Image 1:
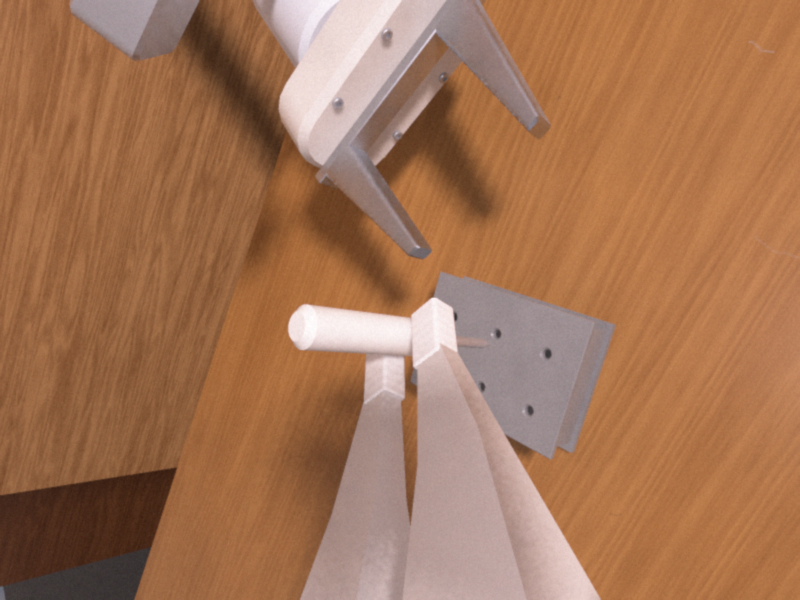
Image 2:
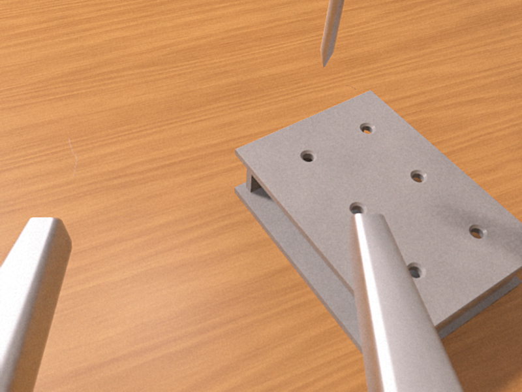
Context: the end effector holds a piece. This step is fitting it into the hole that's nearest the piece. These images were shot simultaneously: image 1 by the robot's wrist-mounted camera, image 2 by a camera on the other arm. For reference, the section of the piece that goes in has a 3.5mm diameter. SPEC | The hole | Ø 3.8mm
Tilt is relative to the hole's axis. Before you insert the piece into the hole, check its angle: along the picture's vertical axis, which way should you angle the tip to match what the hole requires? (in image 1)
Up

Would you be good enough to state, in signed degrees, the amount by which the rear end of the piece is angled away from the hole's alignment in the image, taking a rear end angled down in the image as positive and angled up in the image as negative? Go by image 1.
-2°

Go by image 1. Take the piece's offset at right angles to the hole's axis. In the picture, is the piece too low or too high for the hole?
It's too high in the picture.

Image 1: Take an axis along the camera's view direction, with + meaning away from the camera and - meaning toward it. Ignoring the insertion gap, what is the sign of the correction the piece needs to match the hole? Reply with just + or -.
-

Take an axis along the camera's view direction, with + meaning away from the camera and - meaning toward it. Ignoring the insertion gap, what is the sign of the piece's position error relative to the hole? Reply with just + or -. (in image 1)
+

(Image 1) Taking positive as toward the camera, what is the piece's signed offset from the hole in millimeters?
-1.6 mm

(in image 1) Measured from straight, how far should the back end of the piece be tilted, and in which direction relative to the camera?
2°, toward the camera

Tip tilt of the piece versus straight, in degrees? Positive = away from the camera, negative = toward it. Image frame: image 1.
-2°
